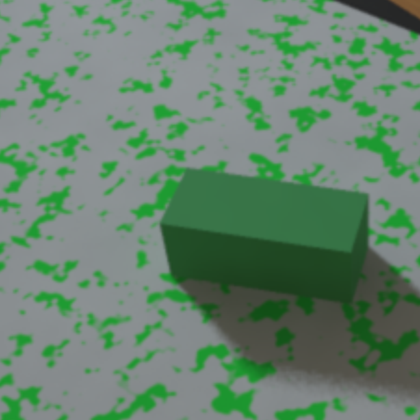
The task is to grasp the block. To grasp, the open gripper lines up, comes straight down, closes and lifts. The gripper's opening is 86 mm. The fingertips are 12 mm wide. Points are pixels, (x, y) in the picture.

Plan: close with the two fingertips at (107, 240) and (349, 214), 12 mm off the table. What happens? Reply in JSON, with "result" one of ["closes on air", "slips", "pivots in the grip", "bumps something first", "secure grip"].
{"result": "bumps something first"}
